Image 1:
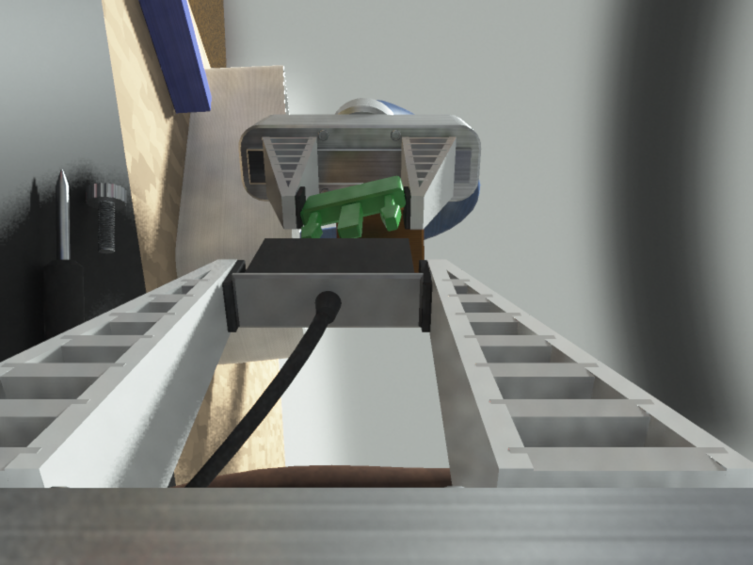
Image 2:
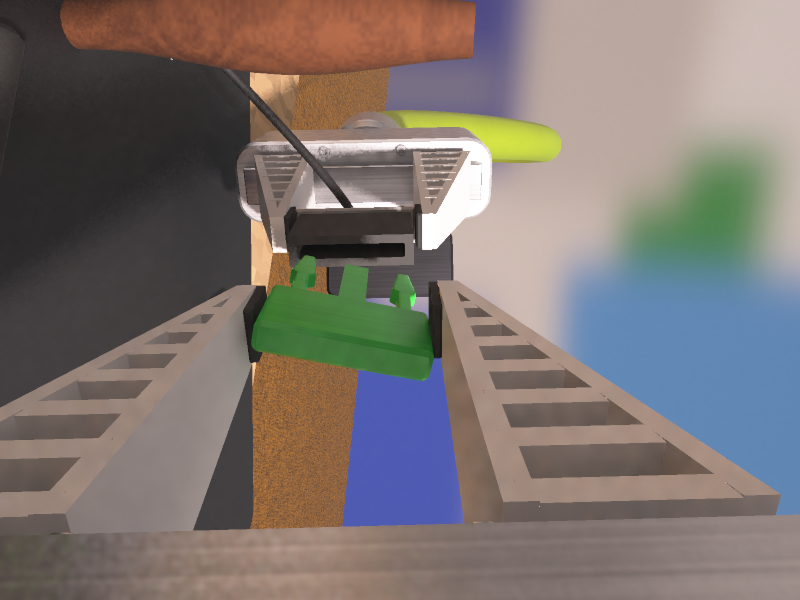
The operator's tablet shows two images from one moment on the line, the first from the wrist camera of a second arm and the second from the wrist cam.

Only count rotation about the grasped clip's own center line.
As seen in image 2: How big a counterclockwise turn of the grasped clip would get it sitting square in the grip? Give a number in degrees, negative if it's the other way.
13
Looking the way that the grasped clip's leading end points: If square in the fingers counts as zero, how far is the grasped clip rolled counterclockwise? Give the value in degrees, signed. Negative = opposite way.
-13
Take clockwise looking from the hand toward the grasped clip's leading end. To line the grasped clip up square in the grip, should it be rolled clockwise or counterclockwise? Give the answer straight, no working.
counterclockwise
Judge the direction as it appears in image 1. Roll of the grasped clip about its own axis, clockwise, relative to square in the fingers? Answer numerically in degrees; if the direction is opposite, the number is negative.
-13
